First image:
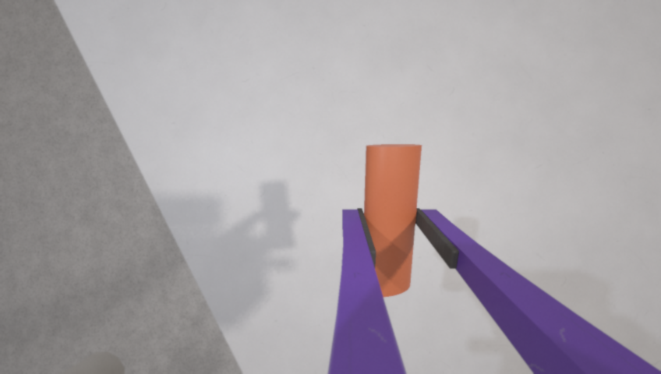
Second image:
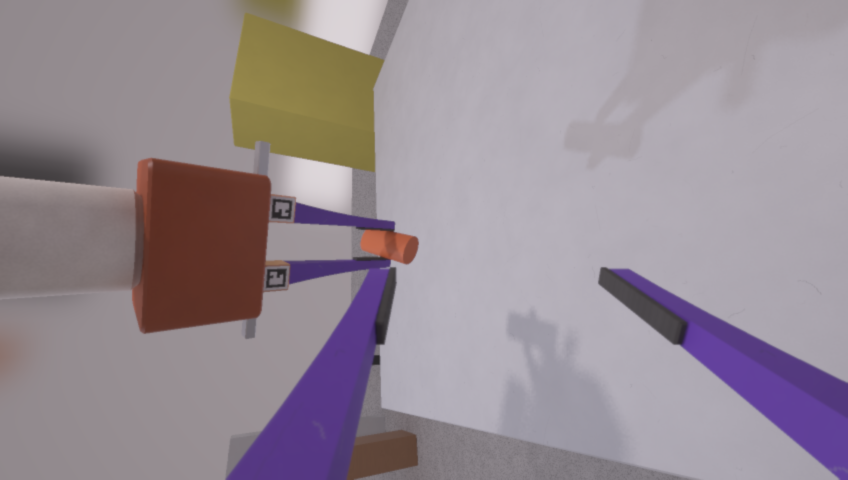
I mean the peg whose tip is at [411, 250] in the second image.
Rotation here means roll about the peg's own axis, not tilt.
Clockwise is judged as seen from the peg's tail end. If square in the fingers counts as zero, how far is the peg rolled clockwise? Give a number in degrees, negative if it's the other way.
-18
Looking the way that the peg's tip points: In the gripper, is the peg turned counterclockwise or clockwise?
Counterclockwise
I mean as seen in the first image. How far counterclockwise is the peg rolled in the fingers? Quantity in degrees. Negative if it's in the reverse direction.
18
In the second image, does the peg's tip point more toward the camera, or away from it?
Toward
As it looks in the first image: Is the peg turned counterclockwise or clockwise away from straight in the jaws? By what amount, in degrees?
Counterclockwise, 18°
